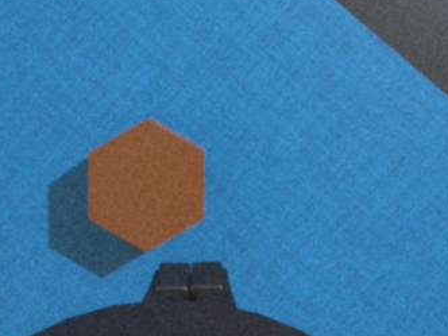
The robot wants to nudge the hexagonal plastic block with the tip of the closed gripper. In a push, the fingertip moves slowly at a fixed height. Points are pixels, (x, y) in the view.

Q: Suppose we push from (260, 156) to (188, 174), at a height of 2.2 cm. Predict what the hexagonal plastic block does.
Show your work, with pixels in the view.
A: In the view, it goes mostly left.
The center of mass is at (149, 181).
The push's line passes through the center of mass.
Pushing left, through the center of mass, slides it with almost no turn.
Answer: It slides along with almost no turn.
